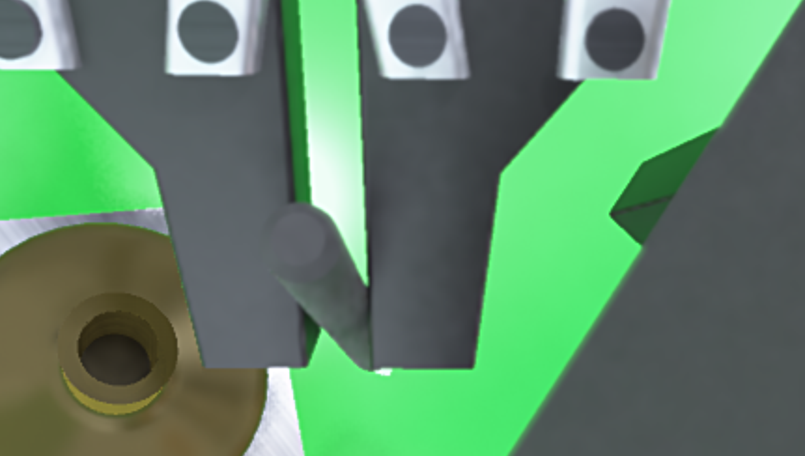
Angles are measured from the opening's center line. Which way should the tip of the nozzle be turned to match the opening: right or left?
Left
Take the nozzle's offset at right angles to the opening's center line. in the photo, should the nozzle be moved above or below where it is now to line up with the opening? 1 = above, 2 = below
1
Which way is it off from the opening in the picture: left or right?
Right
